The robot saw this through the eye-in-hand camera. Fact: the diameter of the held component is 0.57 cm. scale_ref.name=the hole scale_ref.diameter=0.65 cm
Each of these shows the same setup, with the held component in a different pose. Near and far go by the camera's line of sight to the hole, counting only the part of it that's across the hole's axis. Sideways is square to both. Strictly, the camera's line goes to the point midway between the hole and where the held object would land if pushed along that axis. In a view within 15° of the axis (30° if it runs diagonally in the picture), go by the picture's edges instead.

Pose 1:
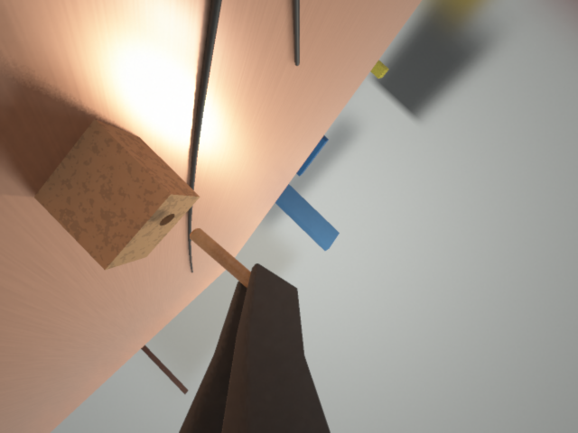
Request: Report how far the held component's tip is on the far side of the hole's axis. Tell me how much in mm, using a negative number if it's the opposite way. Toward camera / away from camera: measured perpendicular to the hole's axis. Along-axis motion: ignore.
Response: +4.1
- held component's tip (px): (193, 231)
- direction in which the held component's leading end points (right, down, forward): [-0.76, -0.65, 0.02]

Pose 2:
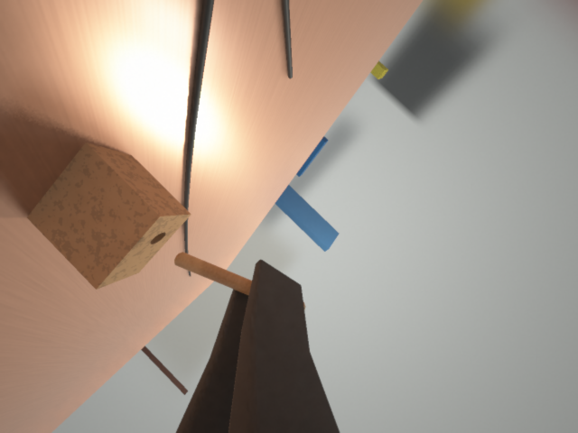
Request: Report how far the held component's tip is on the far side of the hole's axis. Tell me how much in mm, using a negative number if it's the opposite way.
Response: +1.5
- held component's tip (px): (177, 257)
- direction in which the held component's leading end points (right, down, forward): [-0.92, -0.40, -0.05]

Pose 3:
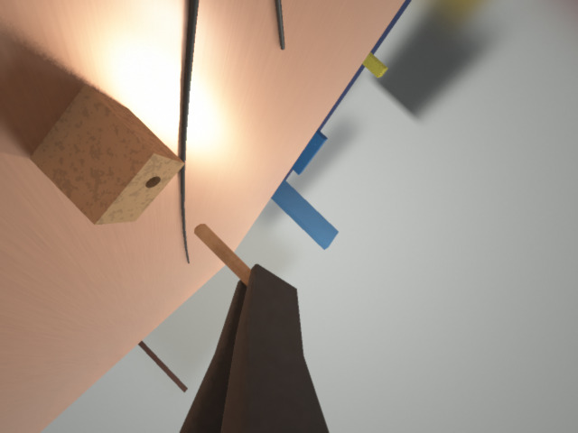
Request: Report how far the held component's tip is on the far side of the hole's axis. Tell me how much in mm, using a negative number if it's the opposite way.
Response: 0.0
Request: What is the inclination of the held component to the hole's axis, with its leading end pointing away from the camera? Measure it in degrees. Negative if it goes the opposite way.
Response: 0
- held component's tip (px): (198, 226)
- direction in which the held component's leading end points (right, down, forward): [-0.72, -0.70, 0.04]

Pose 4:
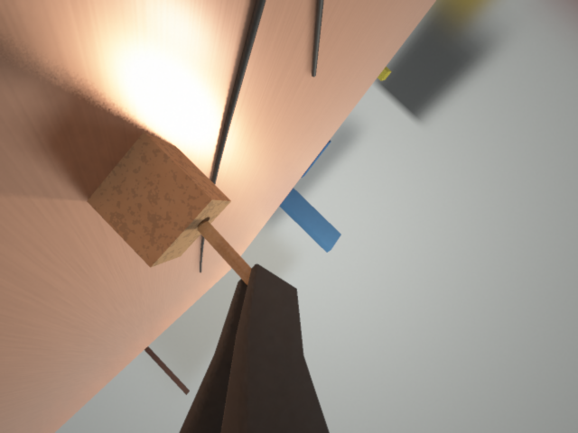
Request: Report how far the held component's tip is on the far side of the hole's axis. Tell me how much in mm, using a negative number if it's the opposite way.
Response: -0.3
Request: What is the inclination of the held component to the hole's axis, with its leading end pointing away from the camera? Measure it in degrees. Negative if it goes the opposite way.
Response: +2
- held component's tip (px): (201, 224)
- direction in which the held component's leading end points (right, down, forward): [-0.69, -0.72, 0.08]

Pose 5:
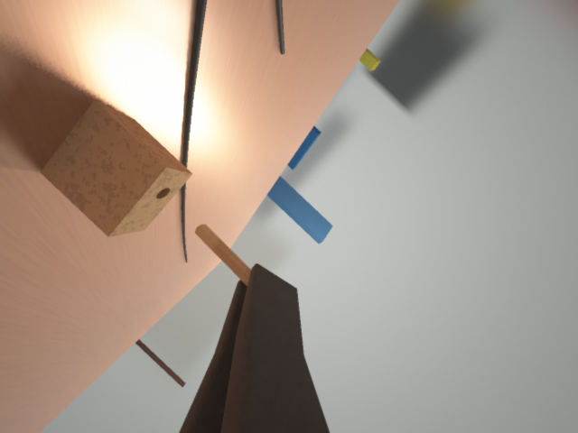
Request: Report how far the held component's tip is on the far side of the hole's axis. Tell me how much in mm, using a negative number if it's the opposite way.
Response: -1.5
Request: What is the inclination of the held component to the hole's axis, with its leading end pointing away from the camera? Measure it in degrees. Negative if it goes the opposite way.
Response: +5
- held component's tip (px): (199, 227)
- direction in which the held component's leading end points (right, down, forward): [-0.72, -0.69, 0.09]

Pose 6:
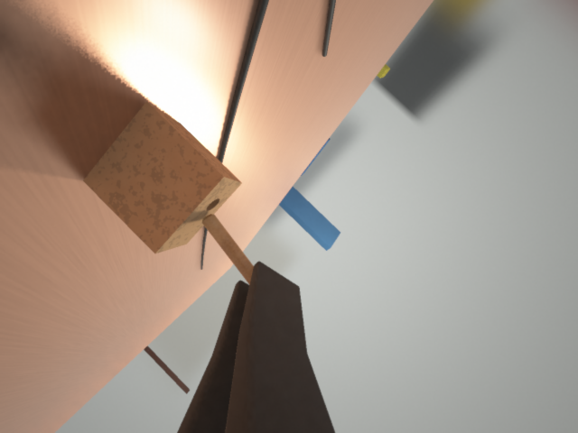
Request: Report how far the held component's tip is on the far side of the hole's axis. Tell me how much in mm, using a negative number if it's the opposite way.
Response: +3.2
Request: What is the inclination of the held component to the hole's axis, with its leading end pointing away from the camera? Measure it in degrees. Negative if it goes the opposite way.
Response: -8
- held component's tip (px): (206, 216)
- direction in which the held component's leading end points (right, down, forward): [-0.59, -0.81, -0.06]

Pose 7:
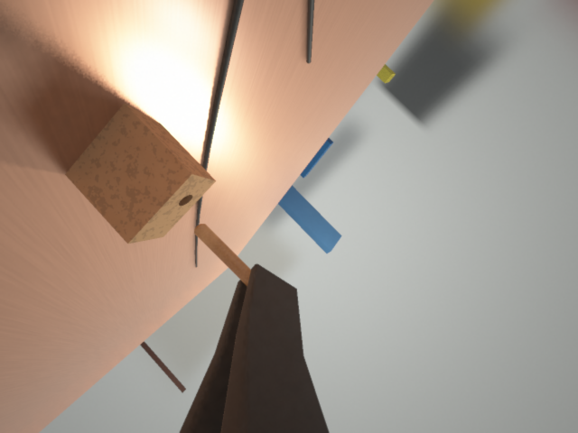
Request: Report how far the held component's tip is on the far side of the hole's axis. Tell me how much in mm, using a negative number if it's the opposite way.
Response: +1.9
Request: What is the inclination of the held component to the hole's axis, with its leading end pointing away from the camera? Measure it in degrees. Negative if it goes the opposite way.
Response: 0
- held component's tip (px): (198, 226)
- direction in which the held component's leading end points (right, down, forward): [-0.72, -0.70, 0.04]

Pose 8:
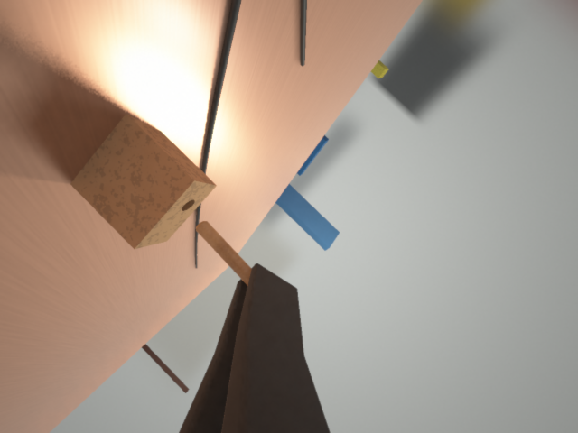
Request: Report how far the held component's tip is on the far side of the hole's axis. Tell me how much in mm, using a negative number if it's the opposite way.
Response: -2.8
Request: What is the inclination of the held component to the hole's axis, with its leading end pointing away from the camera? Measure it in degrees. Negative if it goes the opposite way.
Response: -2
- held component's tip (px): (200, 224)
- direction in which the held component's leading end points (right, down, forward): [-0.69, -0.72, 0.02]
